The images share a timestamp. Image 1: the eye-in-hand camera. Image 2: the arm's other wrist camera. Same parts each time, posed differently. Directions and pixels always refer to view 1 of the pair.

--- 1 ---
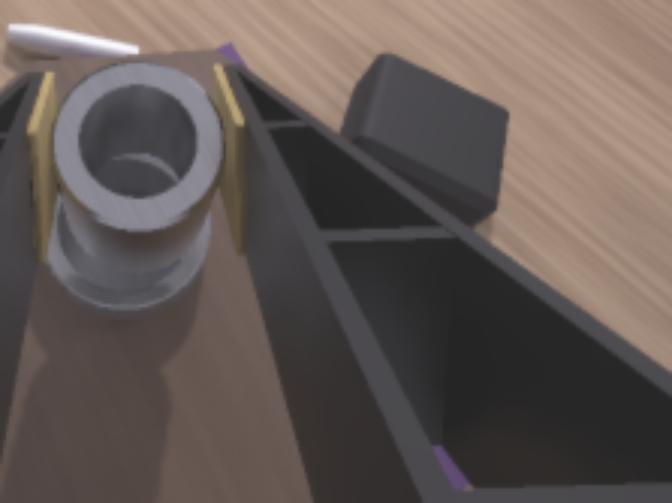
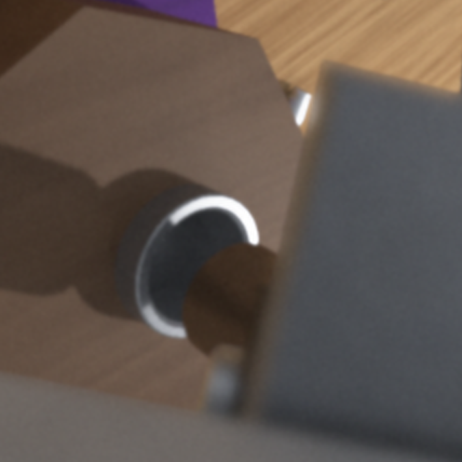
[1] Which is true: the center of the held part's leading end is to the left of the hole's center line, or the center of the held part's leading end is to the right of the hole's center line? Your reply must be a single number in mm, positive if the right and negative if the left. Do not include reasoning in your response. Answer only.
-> +2.0

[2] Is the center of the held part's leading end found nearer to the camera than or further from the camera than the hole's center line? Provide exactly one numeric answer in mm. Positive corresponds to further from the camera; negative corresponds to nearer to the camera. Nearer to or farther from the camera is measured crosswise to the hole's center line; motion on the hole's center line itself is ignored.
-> -0.6

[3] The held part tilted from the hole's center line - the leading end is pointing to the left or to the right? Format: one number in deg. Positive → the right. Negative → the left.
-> -1

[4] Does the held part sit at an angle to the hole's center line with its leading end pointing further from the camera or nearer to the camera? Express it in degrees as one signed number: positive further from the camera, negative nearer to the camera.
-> +6
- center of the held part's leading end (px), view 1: (135, 198)
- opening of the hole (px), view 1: (124, 219)
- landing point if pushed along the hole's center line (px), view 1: (136, 222)

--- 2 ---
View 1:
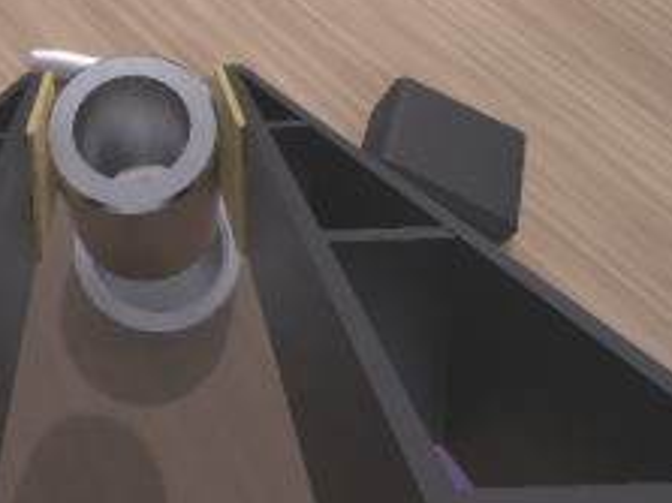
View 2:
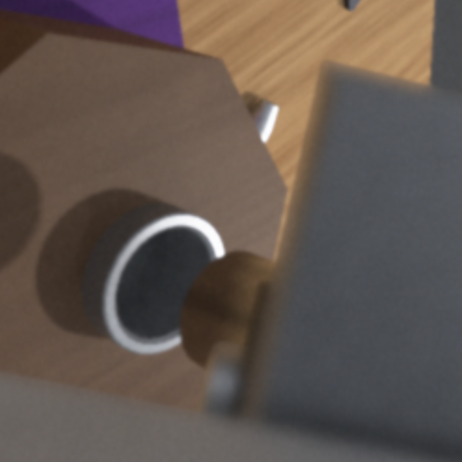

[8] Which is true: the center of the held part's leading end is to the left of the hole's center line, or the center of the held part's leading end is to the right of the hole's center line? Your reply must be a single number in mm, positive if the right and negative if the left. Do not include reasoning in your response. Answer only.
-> -1.7

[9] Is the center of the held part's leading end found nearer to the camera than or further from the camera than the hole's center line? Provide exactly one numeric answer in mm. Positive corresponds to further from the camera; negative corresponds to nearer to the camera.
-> -0.6

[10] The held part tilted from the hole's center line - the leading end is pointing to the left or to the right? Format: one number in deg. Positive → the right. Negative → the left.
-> +3

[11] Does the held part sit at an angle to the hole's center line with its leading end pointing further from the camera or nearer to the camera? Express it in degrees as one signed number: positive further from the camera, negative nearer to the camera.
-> 0
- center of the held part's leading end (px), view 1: (146, 209)
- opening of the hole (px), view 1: (157, 243)
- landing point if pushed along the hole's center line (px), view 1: (147, 246)
